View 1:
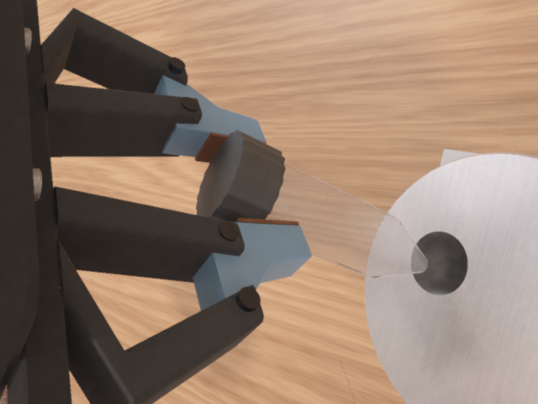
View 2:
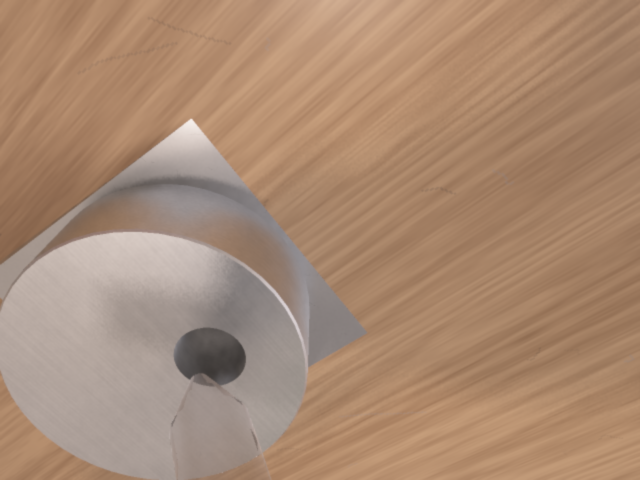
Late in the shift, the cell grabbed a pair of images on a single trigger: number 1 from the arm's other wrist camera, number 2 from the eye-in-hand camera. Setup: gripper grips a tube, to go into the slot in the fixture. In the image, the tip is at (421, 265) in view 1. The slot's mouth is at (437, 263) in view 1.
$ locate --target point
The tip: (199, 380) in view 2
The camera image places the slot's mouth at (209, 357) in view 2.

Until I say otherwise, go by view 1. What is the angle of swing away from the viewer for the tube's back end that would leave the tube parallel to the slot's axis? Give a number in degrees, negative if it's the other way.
-12

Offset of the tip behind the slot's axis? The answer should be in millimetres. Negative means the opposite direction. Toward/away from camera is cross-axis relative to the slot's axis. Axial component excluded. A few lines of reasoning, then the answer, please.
View 1: tip at (421, 265), slot at (437, 263)
View 2: tip at (199, 380), slot at (209, 357)
Let g be the gap along the axis, d the offset away from view 1's camera, and s the offset downward in view 1
s ≈ 0.9 mm
In view 1 it looks 4.5 mm out along the axis: 0.53 g + 0.85 d = 4.5
In view 2 it looks 6.3 mm out along the axis: 0.62 g - 0.72 d - 0.3 s = 6.3
Solving: g = 9.7 mm, d = -0.8 mm
Final answer: -0.8

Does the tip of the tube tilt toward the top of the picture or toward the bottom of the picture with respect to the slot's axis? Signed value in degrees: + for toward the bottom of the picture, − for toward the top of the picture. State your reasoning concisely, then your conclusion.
Tip at (421, 265)
50 mm back along its center line: (283, 203)
If it were straight, that would be at (298, 258)
The difference has a component of 55.3 px toward the top of the picture
At about 4.07 px/mm, that's 55.3 / 4.07 = 13.6 mm
Its back end leans asin(13.6 / 50) = 16° that way, so its tip points toward the bottom of the picture
Final answer: 16
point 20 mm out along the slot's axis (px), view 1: (398, 260)
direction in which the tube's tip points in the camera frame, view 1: [0.84, 0.37, 0.40]
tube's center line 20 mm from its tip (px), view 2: (212, 436)
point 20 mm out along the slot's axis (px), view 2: (195, 408)
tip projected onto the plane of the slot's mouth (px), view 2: (205, 357)
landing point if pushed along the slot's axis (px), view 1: (439, 266)
